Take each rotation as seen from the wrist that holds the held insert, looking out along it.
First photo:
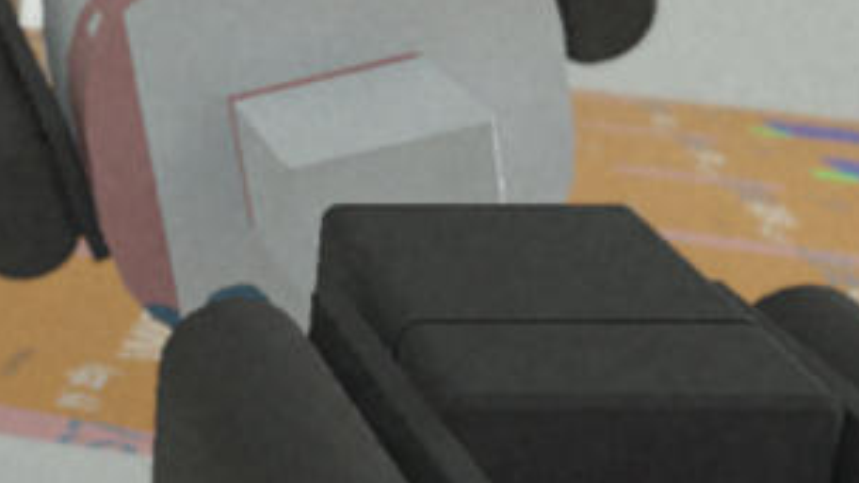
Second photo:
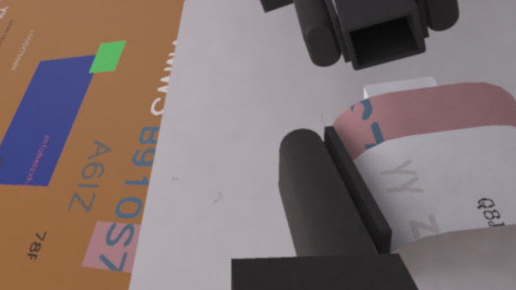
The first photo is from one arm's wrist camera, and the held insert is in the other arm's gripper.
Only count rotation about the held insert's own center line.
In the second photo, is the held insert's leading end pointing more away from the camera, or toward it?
Away

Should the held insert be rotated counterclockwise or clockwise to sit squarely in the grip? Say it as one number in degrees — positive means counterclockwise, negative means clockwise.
-8

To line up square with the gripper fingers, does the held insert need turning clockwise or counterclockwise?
Clockwise
